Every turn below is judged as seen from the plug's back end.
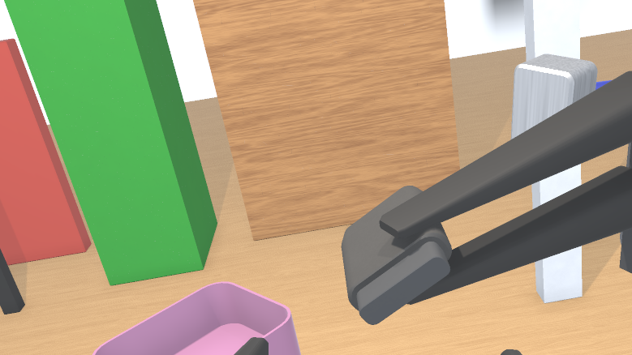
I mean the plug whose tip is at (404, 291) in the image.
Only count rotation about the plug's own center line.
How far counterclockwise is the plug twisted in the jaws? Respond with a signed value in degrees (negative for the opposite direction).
-31.7
